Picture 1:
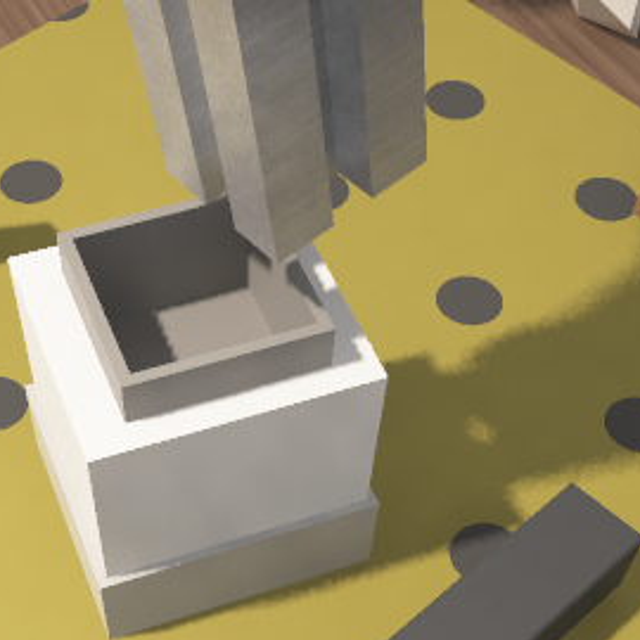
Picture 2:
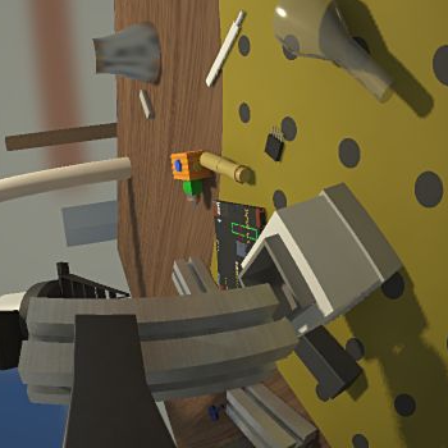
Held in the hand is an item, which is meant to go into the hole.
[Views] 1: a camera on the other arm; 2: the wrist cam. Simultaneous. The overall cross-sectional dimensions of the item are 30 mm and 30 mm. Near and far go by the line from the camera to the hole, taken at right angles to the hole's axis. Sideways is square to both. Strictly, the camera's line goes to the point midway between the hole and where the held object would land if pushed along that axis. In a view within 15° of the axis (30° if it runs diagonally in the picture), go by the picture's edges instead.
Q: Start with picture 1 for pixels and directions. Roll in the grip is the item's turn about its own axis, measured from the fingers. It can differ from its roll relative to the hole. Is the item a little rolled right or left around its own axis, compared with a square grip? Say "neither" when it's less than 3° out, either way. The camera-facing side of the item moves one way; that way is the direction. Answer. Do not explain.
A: neither

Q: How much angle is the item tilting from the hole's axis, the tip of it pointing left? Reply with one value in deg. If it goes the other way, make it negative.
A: -9.8

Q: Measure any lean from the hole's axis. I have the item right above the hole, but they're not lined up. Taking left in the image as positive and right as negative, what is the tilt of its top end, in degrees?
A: 9.8°

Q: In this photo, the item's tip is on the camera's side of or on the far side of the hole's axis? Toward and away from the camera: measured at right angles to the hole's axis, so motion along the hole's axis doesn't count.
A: Far side

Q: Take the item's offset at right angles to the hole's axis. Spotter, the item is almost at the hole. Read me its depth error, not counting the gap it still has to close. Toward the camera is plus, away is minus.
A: -13.2 mm

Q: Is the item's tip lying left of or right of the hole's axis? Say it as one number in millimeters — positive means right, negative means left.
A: 16.4

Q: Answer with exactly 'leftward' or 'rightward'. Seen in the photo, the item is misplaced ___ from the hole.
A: rightward

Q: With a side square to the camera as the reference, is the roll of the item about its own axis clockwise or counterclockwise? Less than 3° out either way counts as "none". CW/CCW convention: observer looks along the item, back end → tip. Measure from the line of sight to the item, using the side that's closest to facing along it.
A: Counterclockwise

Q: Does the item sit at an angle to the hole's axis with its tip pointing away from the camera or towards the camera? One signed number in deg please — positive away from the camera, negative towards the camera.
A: 1.3

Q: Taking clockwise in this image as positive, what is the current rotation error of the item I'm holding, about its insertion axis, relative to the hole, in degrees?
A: -16.7°

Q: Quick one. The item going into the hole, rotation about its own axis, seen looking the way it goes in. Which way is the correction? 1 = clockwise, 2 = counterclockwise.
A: 1

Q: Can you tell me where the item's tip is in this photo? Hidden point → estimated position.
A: (294, 166)

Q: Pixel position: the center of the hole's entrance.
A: (192, 279)

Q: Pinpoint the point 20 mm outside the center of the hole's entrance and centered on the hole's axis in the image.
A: (188, 175)

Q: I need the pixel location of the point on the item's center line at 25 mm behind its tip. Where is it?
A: (272, 18)

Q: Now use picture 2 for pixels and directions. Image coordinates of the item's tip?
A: (268, 333)

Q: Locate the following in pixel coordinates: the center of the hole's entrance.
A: (265, 290)

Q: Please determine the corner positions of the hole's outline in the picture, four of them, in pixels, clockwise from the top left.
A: (264, 244), (297, 306), (264, 331), (240, 278)

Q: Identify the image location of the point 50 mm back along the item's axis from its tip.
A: (147, 352)

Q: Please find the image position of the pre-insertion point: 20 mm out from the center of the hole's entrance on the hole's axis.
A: (228, 304)

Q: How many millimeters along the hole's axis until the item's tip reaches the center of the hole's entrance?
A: 11.5 mm

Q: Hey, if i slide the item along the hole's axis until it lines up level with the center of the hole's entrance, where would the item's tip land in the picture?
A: (290, 323)

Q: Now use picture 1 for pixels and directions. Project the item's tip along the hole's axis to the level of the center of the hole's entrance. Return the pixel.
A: (290, 224)

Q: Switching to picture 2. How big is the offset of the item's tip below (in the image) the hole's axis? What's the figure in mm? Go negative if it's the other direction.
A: 18.4

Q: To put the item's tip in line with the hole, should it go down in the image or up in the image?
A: Up
